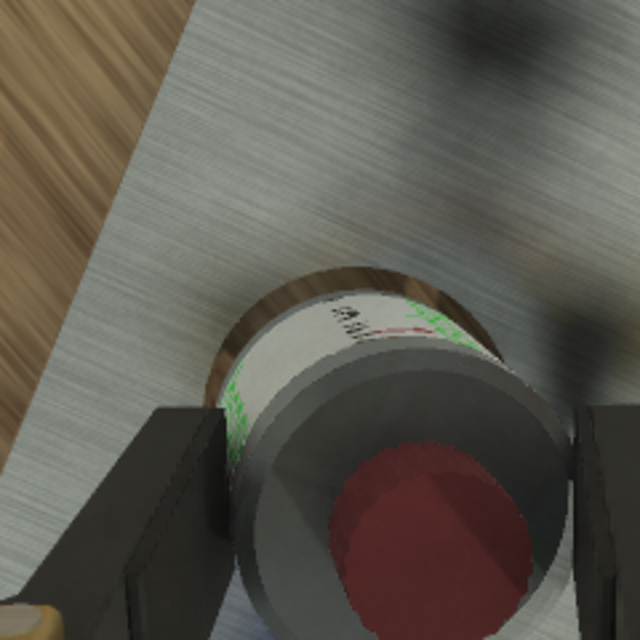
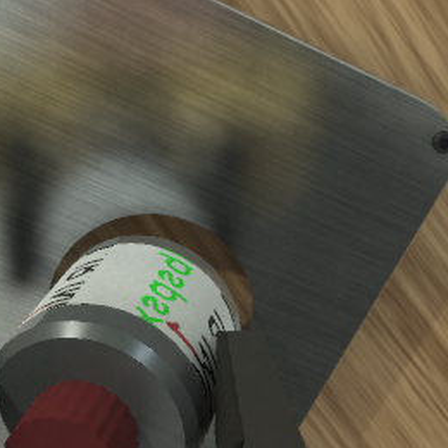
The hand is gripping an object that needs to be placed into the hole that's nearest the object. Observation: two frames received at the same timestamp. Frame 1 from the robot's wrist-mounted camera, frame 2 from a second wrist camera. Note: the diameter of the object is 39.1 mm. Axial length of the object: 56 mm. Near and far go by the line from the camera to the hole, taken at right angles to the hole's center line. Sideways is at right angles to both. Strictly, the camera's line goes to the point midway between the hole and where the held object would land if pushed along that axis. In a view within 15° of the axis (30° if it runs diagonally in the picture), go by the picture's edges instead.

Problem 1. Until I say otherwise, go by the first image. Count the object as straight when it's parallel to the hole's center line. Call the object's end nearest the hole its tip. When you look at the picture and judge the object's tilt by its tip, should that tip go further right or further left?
The tip should go further right.

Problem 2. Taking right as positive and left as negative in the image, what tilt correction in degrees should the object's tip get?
13°
